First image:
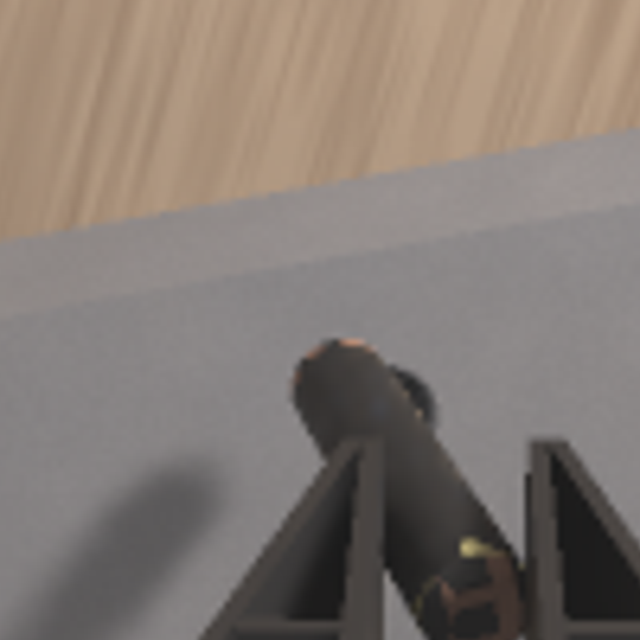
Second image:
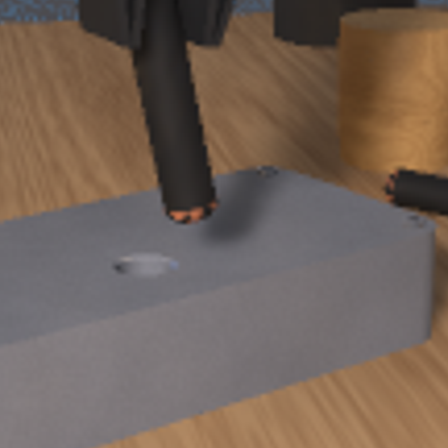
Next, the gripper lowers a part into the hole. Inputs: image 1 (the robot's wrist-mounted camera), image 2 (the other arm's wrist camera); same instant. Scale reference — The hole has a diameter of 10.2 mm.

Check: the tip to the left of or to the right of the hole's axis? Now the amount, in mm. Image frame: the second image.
Right, 8.6 mm

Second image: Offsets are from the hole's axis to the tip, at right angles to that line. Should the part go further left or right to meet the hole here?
left

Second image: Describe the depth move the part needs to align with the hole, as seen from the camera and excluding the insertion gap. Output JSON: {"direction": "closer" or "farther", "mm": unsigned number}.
{"direction": "farther", "mm": 6.1}

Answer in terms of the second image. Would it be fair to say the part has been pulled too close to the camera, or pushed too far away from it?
pulled

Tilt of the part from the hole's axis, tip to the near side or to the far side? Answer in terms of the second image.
Far side

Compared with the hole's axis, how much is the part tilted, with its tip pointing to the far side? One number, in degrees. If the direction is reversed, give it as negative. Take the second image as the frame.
4

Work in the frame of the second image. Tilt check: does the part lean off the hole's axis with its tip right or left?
Right
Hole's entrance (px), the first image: x=381, y=417
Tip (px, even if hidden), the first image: x=335, y=379
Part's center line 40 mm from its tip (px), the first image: x=466, y=588
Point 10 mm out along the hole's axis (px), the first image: x=389, y=461
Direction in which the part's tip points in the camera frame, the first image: [-0.30, -0.29, 0.91]
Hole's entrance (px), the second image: x=144, y=265
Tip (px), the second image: x=193, y=215
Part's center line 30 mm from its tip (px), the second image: x=158, y=49
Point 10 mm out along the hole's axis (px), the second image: x=143, y=211
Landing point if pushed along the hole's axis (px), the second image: x=193, y=276
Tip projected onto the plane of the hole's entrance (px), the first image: x=329, y=333

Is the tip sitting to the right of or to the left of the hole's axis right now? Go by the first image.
Left

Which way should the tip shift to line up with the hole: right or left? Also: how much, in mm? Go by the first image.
Right, 3.8 mm

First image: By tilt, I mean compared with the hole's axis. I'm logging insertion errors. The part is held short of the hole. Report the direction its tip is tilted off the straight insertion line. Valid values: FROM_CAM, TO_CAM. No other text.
TO_CAM

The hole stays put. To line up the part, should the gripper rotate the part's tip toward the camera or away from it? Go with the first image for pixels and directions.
Rotate the tip 2° away from the camera.
